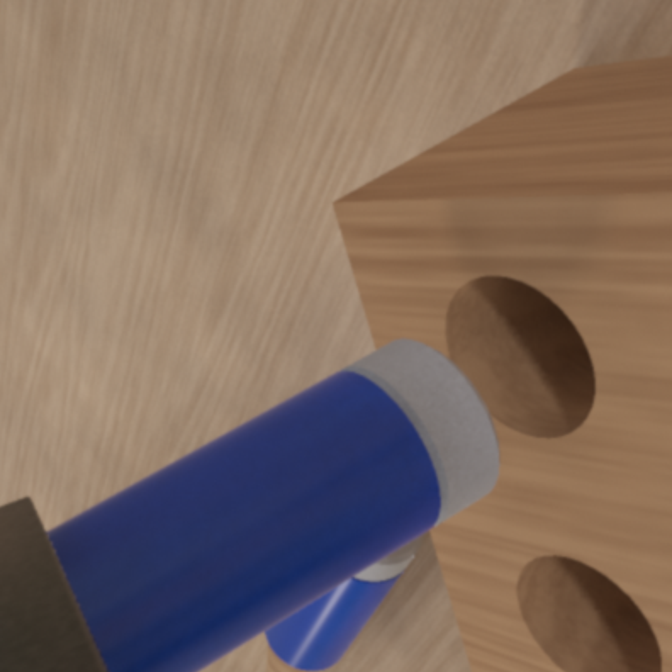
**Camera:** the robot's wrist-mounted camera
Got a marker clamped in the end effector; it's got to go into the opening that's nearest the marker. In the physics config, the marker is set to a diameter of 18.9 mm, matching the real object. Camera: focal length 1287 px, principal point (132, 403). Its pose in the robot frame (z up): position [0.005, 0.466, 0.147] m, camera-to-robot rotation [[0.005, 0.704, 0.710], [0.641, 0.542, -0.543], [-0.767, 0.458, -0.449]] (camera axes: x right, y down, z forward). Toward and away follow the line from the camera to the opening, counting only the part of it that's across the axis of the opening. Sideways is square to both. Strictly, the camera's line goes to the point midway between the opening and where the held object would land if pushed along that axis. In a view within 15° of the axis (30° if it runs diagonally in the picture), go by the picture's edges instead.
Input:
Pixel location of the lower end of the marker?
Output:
(442, 415)
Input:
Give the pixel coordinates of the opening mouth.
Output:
(516, 358)
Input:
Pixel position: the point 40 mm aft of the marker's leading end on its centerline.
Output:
(125, 599)
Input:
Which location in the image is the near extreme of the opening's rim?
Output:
(570, 320)
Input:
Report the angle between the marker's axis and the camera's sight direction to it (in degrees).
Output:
60.4°
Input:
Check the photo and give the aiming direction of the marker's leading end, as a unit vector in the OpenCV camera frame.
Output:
[0.84, -0.44, 0.31]
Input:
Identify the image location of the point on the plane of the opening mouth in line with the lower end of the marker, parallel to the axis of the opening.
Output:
(502, 373)
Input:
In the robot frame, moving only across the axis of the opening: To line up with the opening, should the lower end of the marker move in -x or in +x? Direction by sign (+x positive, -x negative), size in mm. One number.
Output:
-3
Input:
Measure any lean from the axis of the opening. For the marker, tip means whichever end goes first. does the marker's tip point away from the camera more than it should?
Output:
no
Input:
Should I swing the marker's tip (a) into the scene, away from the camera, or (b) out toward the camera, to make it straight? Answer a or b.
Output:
a
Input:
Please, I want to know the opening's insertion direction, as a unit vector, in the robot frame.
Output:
[0.00, 0.00, -1.00]
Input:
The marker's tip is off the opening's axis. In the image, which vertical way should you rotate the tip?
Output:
Up
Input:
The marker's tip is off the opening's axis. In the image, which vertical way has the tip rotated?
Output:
Down
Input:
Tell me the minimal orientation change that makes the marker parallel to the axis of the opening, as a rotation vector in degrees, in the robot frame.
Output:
[-8, -5, 0]
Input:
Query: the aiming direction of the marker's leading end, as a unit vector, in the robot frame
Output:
[-0.09, 0.13, -0.99]
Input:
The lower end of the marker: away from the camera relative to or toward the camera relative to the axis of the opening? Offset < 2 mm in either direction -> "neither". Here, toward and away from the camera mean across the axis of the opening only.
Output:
Away
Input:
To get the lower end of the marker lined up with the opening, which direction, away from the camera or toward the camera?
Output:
Toward
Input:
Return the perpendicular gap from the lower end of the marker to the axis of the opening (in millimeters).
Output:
3 mm
